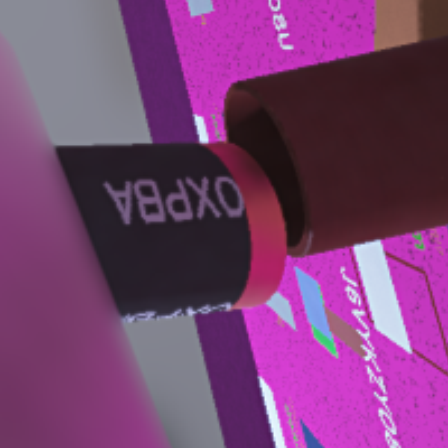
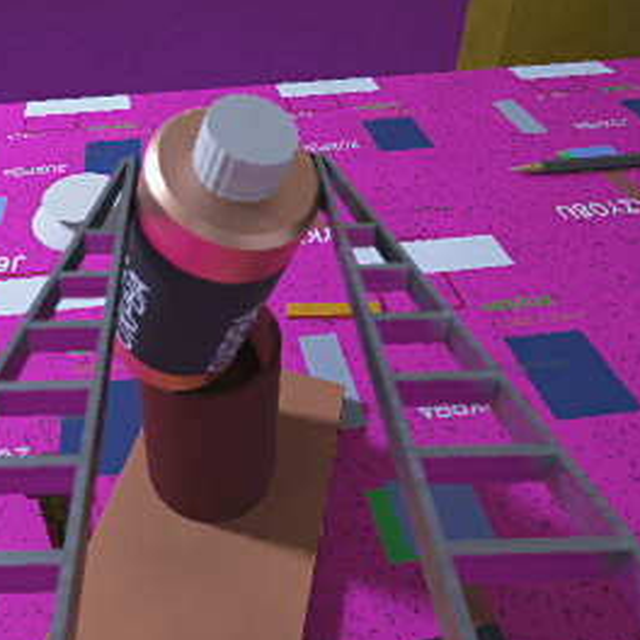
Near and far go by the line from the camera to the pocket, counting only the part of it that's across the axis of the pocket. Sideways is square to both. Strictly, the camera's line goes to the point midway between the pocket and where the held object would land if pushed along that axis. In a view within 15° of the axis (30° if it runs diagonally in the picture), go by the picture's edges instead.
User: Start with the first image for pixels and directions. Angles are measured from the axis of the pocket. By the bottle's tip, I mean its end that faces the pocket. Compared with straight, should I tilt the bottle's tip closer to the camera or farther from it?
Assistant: Closer to the camera.
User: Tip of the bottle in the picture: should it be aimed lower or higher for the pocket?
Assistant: higher
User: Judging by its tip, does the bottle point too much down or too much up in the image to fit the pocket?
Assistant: down
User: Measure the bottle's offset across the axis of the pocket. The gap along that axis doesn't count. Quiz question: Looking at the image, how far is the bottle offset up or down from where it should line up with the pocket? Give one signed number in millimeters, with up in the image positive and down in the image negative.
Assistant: -11.4 mm
